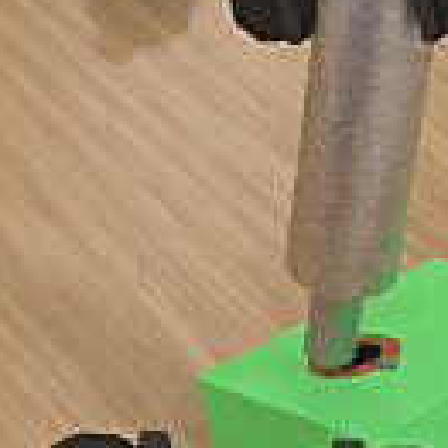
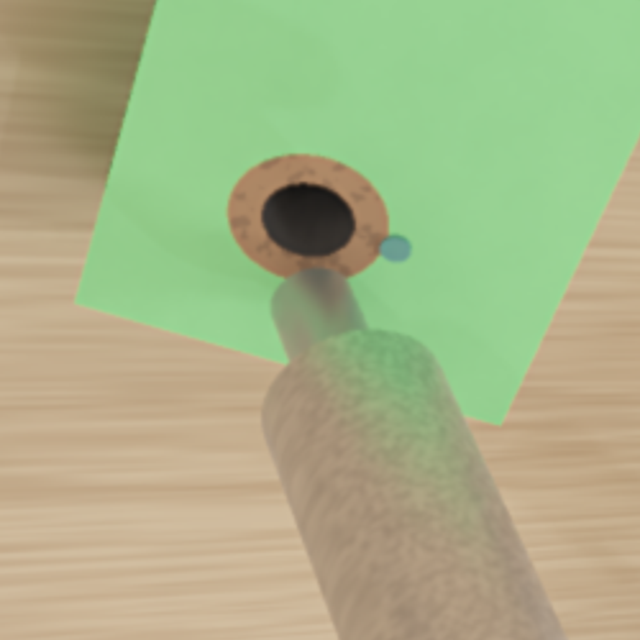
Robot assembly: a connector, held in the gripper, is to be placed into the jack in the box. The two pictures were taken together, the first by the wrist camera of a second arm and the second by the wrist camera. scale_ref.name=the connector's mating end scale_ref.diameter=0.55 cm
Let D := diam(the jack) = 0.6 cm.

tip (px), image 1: (328, 357)
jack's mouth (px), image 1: (354, 355)
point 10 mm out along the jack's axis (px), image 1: (336, 269)
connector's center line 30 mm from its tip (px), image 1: (364, 101)
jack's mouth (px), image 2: (308, 220)
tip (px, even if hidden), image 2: (308, 294)
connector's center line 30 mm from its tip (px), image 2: (445, 624)
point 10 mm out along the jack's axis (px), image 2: (290, 322)
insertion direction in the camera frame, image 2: [0.03, -0.71, 0.70]
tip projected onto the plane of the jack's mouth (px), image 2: (311, 275)
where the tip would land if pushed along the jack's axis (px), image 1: (332, 374)
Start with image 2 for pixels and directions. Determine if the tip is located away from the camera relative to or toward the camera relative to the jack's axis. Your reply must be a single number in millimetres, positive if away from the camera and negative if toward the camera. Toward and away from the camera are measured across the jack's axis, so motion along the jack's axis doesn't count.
4.4
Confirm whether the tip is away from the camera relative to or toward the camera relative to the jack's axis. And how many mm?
away, 4.4 mm
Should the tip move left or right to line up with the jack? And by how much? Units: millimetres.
left, 0.8 mm
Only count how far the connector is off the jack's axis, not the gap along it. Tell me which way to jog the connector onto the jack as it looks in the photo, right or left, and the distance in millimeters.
Left, 0.8 millimeters
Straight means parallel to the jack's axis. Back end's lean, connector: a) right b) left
a
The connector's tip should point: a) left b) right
b
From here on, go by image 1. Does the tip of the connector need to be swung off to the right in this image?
Yes.
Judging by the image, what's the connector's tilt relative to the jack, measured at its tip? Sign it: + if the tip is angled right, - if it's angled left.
-17°
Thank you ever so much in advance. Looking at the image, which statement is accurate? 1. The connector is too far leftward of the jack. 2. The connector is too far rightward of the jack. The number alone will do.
1
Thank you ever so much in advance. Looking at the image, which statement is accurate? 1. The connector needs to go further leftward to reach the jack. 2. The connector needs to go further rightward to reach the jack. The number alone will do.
2
